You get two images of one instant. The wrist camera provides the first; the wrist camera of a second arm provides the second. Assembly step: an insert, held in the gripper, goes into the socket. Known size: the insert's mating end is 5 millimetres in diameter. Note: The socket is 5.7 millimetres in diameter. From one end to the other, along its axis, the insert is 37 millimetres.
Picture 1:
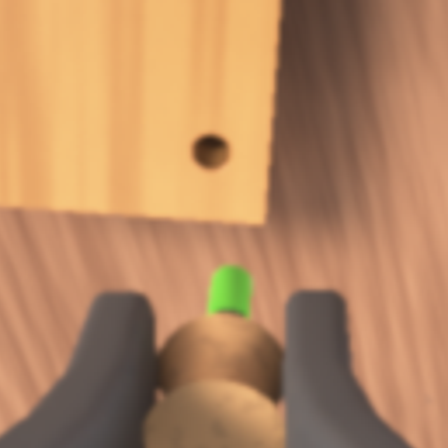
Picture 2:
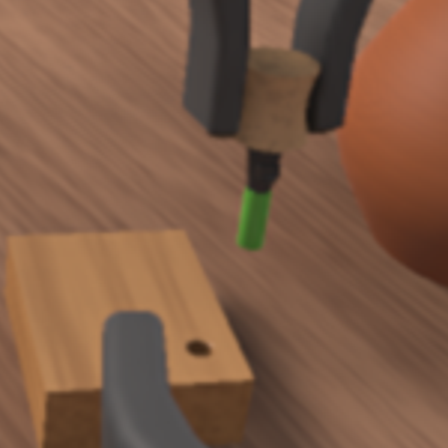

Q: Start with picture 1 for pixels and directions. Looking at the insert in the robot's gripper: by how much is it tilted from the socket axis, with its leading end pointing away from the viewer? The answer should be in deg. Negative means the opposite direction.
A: 3

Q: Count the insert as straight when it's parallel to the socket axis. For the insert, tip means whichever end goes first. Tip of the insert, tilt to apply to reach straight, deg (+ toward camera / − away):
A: 3°

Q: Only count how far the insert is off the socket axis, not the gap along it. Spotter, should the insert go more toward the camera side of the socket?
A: Yes

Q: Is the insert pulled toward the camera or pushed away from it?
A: pushed

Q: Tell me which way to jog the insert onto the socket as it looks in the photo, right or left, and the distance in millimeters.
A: Left, 5.2 millimeters

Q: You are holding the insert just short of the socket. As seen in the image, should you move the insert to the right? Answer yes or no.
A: No
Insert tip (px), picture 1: (231, 282)
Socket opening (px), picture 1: (211, 153)
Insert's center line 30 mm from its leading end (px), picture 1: (219, 407)
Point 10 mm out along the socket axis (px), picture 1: (206, 181)
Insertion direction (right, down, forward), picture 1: [0.00, -0.44, 0.90]
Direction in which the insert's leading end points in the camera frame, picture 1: [-0.01, -0.39, 0.92]
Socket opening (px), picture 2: (199, 348)
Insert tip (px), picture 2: (249, 244)
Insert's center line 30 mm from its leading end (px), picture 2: (273, 98)
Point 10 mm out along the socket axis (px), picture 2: (206, 308)
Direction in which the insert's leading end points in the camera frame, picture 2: [-0.09, 0.87, 0.48]
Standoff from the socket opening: 28.5 mm
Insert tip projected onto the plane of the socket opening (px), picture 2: (229, 363)
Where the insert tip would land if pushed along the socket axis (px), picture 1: (242, 189)

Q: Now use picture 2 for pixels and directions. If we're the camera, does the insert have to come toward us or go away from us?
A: away from us

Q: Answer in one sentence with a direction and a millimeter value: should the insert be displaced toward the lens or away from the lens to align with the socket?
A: It should be displaced 3.3 mm away from the lens.
